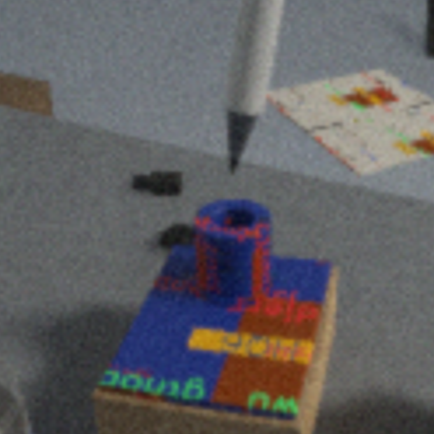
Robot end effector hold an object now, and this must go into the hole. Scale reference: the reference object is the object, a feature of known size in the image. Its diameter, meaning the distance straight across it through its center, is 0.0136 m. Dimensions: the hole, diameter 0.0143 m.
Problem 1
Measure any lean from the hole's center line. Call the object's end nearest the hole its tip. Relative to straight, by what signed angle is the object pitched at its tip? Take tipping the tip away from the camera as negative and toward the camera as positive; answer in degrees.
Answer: +5.8°
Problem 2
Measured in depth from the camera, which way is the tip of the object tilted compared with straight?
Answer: Toward the camera
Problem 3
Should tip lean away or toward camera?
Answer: away
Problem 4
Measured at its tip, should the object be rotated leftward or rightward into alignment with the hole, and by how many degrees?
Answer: Rightward, 10.9°
